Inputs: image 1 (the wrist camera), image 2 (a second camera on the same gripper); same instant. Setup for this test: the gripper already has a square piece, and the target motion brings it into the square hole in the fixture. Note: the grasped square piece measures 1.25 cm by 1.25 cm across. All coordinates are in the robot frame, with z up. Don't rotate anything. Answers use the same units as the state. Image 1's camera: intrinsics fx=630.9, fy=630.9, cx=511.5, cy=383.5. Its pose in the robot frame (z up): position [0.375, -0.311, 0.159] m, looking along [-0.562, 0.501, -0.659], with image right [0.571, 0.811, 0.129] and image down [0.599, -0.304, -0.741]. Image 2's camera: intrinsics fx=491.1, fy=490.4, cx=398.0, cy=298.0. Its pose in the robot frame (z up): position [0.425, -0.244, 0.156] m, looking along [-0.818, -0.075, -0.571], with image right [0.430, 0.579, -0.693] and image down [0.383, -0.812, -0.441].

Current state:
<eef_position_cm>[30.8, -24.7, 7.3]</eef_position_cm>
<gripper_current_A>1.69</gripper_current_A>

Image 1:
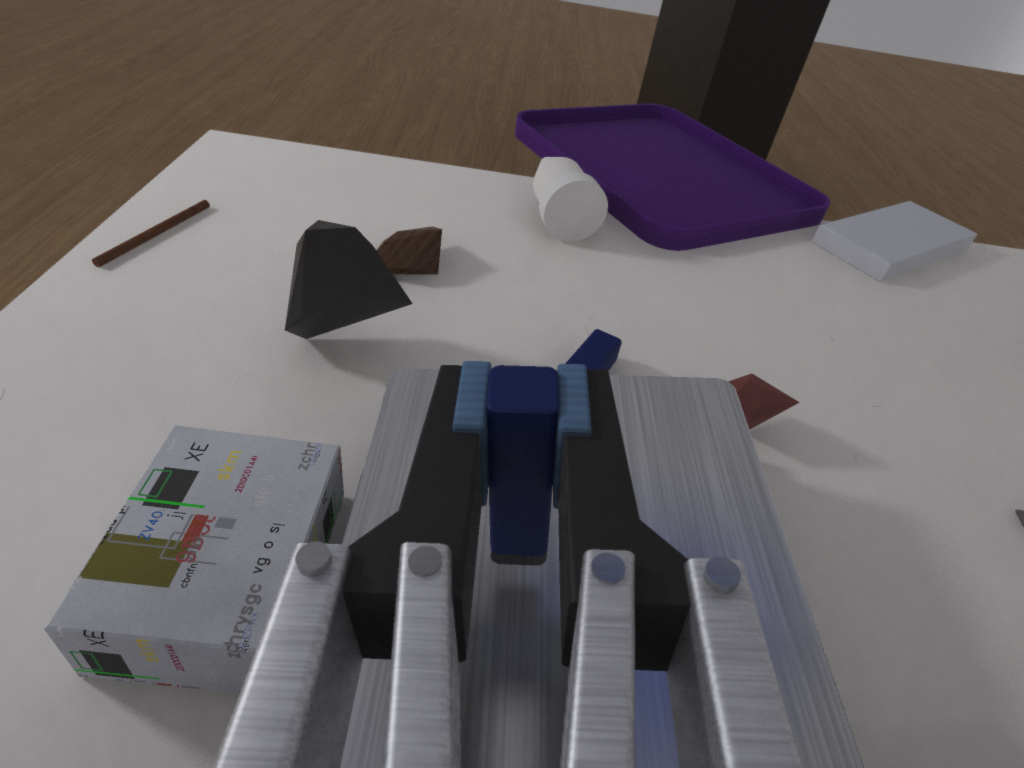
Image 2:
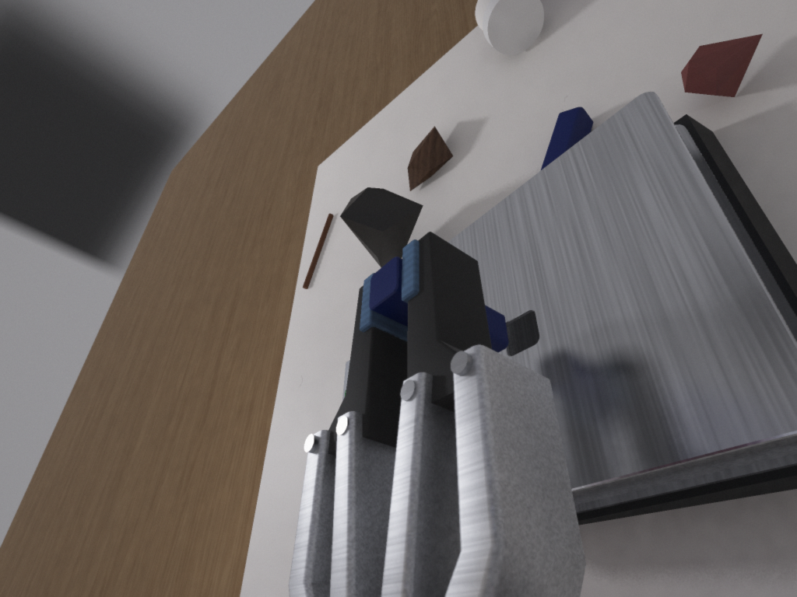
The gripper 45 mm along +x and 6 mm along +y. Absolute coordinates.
[35.3, -24.1, 7.3]
